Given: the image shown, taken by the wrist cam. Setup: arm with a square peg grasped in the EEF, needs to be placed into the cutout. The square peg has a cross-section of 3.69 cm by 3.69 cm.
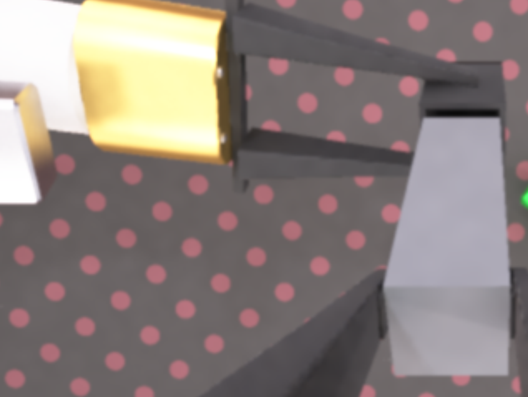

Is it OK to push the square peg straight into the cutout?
Yes. It's lined up and straight, so push it straight in.

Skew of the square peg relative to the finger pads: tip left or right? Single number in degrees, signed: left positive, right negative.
0.0
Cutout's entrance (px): [463, 143]
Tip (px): [462, 152]
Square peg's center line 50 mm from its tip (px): [458, 202]
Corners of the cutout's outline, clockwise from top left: [425, 109], [499, 109], [498, 175], [429, 175]
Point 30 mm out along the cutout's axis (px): [461, 169]
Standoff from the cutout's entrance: 11 mm
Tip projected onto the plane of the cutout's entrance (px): [463, 143]
